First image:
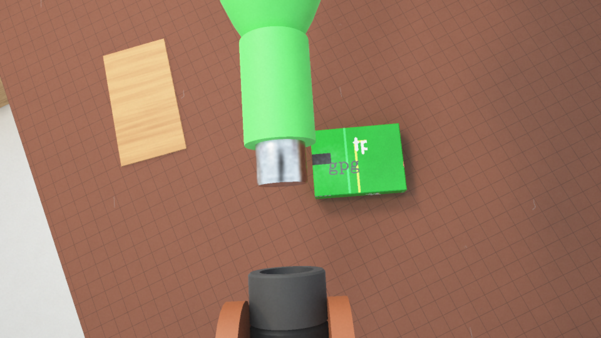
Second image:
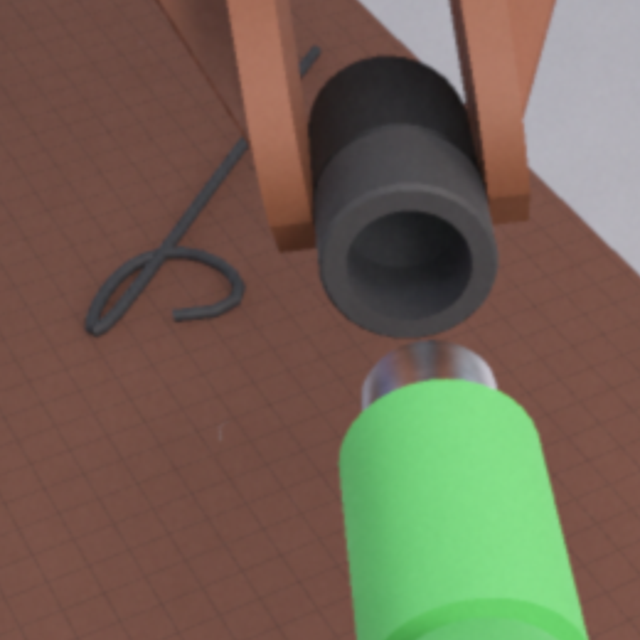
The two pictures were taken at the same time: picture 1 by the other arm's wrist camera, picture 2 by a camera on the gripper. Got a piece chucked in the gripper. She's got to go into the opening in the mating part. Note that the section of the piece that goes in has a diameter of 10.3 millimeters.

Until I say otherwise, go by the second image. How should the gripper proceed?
It's lined up and straight, so guide it straight in.
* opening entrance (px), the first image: [286, 270]
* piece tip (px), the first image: [282, 184]
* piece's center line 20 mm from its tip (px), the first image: [276, 89]
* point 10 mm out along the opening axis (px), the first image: [284, 219]
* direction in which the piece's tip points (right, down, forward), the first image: [0.07, 0.99, -0.13]
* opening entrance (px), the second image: [409, 266]
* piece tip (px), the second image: [428, 393]
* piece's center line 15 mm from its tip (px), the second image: [451, 521]
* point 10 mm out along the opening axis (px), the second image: [419, 335]
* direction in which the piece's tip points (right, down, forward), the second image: [-0.19, -0.70, 0.69]
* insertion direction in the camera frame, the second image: [-0.17, -0.70, 0.69]
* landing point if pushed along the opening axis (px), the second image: [410, 271]
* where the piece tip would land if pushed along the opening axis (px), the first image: [286, 270]
